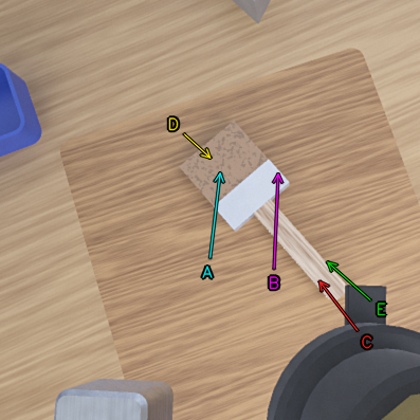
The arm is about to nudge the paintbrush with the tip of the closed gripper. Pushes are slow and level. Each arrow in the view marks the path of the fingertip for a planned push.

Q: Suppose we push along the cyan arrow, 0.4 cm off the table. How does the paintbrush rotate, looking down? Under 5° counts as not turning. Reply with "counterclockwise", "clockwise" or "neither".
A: clockwise
